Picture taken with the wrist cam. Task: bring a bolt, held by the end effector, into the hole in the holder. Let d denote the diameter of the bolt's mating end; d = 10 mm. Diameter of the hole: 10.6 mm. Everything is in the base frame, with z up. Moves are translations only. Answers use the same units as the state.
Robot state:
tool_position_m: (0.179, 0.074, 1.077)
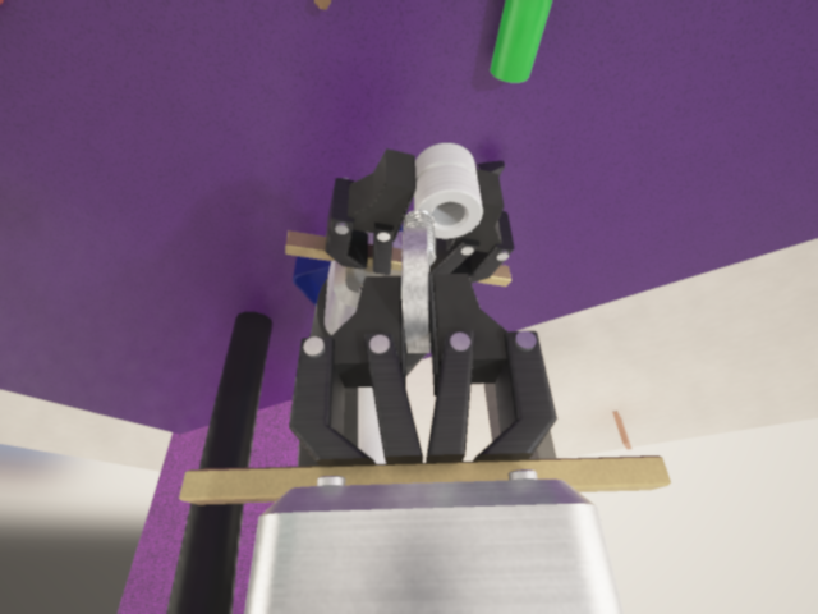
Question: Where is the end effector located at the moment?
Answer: (0.179, 0.074, 1.077)
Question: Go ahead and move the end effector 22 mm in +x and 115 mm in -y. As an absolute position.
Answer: (0.201, -0.041, 1.077)
